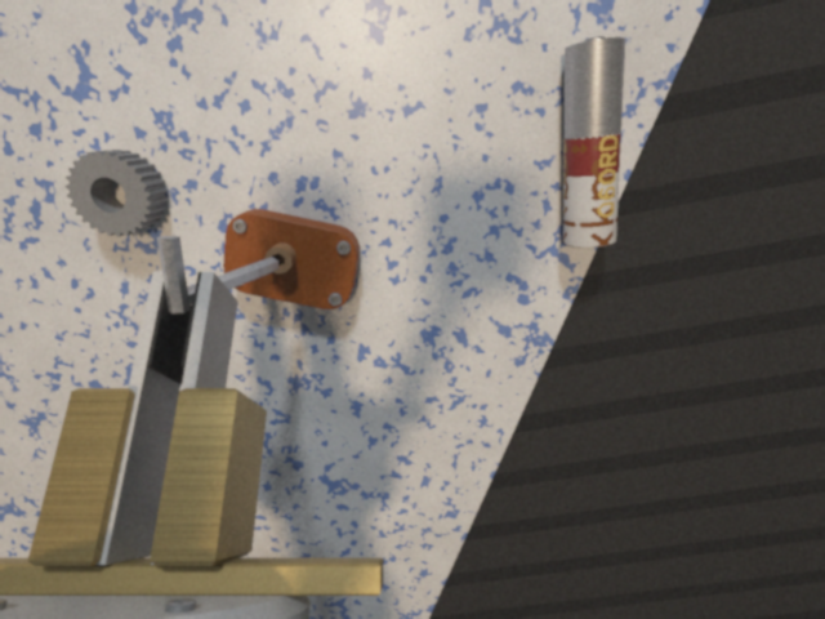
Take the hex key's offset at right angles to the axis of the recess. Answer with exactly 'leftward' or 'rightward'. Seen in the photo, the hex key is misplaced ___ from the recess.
rightward

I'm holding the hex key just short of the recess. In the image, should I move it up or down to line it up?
down

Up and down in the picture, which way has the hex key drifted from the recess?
Up

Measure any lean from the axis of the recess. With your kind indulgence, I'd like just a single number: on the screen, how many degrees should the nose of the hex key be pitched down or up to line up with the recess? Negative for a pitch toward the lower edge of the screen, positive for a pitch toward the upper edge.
+3°

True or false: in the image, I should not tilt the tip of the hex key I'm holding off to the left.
False

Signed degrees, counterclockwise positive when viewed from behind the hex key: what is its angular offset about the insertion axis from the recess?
+12
